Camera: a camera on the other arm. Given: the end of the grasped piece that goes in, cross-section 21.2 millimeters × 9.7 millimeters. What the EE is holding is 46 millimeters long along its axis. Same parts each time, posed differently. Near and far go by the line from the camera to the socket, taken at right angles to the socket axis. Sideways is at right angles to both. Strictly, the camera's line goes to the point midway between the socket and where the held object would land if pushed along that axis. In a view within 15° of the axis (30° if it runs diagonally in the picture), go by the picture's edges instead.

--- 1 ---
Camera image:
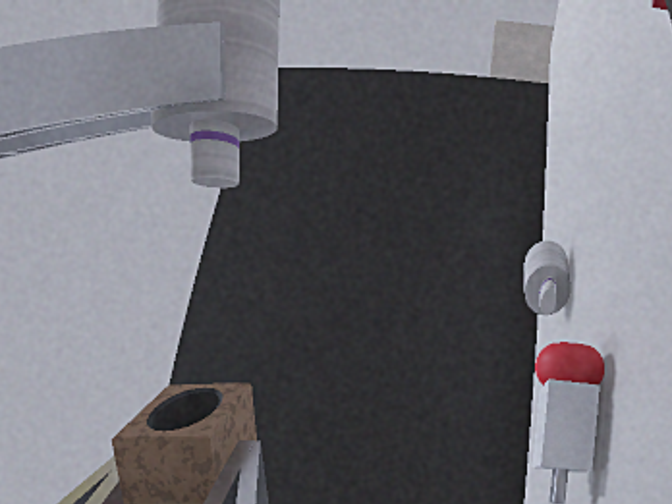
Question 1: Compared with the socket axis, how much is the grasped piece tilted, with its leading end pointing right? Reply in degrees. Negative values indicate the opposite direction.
-3

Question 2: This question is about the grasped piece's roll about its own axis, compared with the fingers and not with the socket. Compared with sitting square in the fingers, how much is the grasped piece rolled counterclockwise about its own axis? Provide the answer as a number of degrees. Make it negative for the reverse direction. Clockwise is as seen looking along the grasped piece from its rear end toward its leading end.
-7

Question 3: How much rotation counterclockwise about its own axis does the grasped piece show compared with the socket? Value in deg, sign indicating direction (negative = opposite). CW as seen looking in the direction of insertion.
-1

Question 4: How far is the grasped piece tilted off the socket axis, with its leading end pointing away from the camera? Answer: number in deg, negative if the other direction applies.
-9
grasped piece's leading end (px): (215, 182)

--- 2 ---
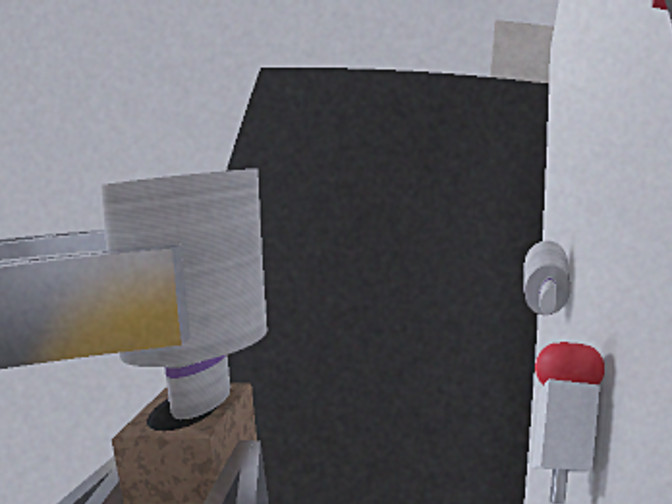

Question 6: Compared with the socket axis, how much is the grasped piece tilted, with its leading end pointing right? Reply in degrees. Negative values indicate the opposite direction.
0

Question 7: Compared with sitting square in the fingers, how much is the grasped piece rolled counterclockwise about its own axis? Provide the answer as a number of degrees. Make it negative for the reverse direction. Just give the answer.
-8

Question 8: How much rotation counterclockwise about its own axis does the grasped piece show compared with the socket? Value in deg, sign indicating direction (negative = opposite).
-8

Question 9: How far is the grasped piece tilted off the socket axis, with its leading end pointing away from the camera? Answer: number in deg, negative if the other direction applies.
0
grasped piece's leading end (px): (202, 402)

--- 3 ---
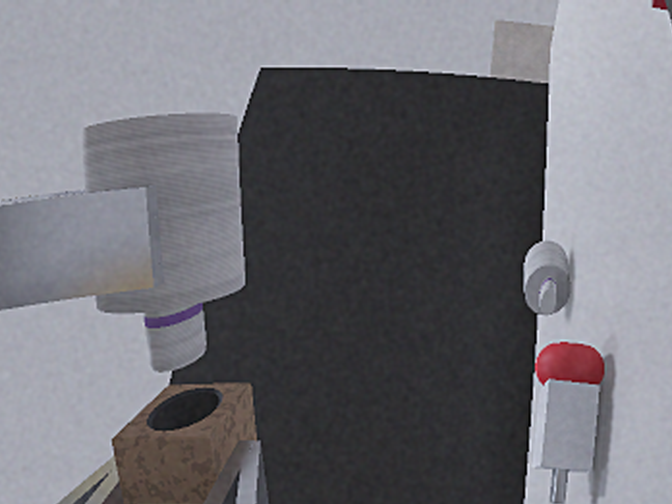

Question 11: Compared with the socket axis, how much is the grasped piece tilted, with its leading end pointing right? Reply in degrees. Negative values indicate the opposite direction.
0

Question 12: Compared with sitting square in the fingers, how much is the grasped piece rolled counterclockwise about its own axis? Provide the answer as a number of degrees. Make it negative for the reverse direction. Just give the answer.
0

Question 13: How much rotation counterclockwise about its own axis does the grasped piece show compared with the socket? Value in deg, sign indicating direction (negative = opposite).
0

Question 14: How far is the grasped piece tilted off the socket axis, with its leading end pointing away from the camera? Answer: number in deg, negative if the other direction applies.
0
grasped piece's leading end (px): (179, 357)

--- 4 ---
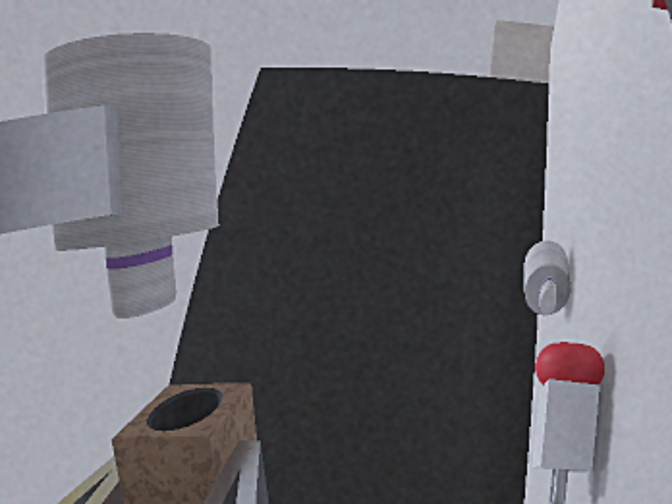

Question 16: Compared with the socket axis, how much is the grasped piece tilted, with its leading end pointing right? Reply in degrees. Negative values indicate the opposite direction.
0

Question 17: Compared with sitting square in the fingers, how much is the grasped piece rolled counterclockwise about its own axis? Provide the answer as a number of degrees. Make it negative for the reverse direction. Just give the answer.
0

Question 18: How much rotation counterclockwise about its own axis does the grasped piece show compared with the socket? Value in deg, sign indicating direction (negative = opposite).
0

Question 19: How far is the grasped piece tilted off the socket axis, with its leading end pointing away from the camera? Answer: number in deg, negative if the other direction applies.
-1
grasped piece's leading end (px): (145, 306)

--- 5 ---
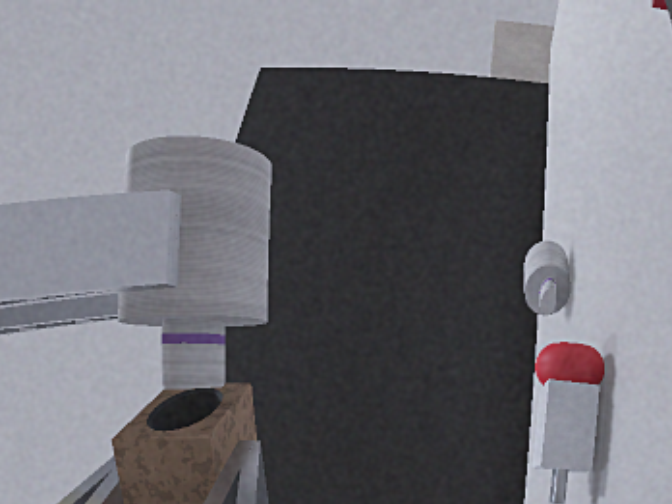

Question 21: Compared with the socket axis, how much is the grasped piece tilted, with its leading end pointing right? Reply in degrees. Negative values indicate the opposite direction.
-7

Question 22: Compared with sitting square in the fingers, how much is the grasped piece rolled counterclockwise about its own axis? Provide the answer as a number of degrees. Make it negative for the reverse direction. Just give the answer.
0

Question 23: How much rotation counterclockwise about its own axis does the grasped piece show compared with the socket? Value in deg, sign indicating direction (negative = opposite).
-7

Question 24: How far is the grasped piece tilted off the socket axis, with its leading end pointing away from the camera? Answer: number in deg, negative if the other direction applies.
-15
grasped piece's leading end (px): (194, 387)

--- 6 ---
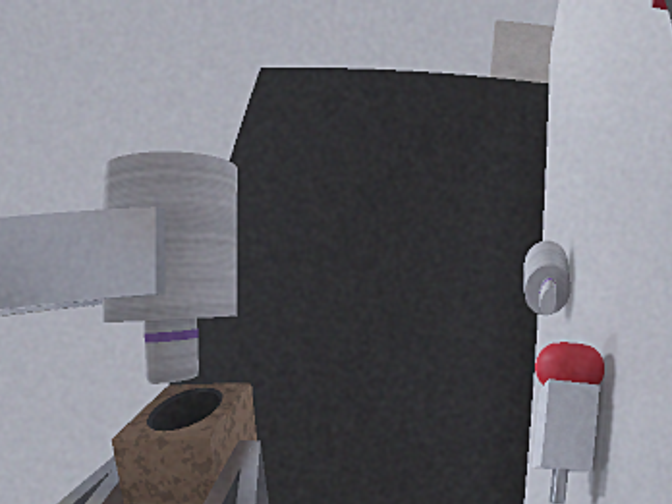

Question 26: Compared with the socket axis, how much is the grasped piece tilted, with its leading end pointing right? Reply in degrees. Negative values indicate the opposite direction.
-5

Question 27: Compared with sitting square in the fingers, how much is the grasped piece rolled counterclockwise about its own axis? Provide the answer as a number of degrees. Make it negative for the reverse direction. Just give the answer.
0

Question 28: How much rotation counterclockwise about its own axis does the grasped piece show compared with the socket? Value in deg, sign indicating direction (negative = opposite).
0

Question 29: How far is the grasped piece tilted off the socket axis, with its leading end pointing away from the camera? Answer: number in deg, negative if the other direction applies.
-10
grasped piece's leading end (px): (173, 378)

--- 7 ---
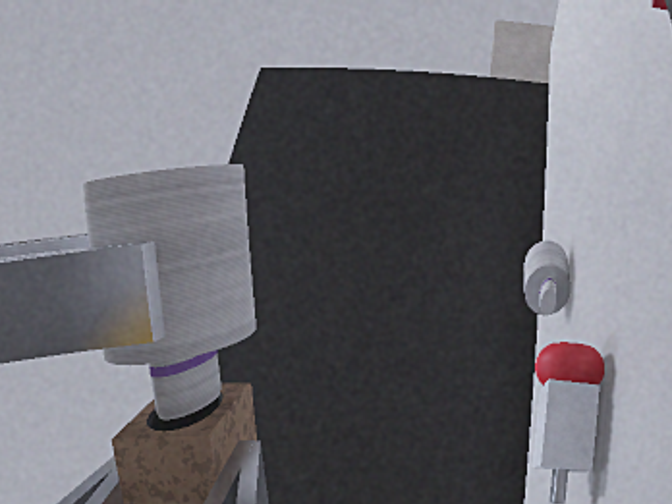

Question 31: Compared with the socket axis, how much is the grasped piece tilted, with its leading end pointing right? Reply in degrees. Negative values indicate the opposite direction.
+1

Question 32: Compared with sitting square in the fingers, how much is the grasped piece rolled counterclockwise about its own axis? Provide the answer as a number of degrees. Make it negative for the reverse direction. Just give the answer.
-7

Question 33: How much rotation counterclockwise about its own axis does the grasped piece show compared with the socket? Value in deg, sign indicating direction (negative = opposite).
-11

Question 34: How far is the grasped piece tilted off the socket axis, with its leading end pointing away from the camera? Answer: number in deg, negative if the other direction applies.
-2
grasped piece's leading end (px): (190, 402)
